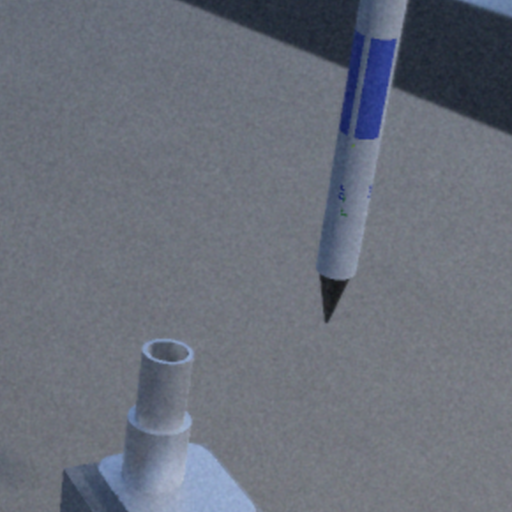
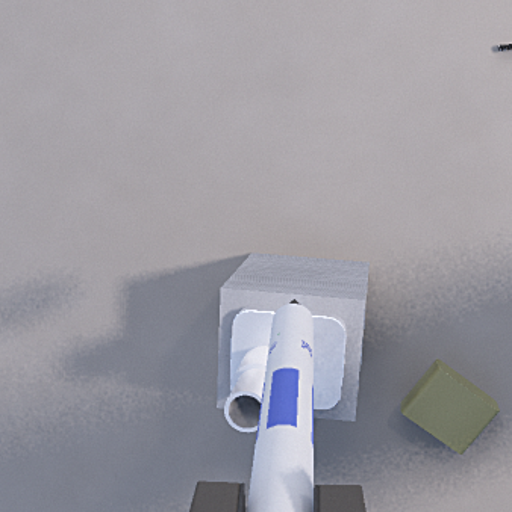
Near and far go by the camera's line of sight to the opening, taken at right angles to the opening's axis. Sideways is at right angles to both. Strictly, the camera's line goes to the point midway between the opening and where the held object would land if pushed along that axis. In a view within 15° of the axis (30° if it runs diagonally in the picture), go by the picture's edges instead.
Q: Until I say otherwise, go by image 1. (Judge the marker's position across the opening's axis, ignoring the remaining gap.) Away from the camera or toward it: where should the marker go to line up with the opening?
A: Toward it

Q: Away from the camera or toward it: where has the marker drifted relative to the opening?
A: Away from it

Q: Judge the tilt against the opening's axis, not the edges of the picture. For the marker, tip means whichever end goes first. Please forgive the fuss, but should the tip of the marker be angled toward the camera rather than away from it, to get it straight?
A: Yes

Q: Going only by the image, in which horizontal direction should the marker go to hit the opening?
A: Leftward
